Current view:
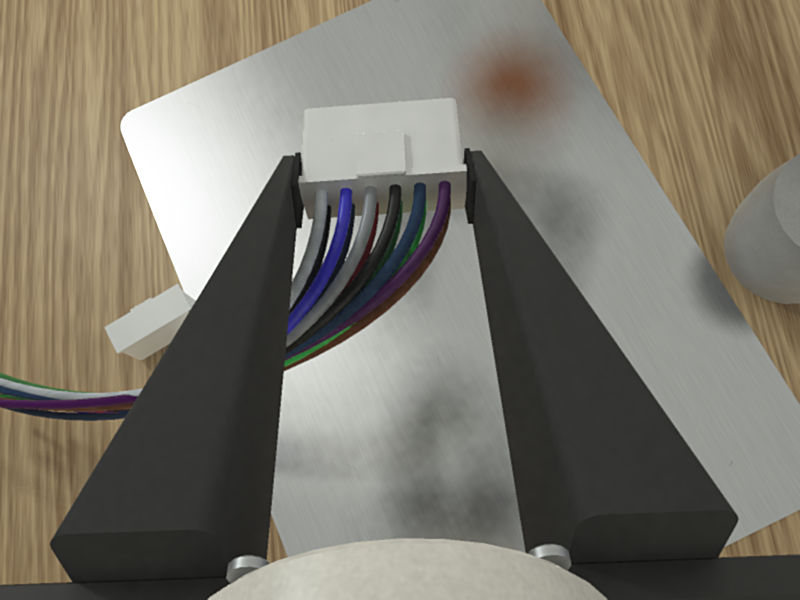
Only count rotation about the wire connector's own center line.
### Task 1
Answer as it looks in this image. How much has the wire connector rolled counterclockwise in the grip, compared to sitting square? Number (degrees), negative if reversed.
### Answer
+4
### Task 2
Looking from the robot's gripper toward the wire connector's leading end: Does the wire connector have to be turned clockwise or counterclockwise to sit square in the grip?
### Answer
Clockwise
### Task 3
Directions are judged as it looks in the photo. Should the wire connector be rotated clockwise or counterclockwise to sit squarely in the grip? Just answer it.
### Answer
Clockwise
